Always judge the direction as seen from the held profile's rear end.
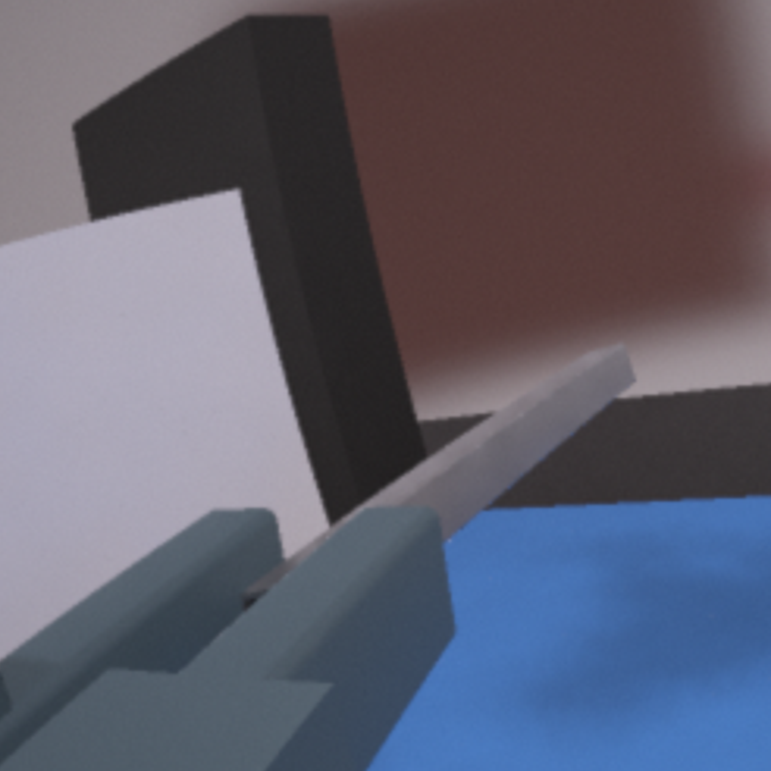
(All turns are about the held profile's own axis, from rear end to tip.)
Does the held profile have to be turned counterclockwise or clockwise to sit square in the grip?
Clockwise
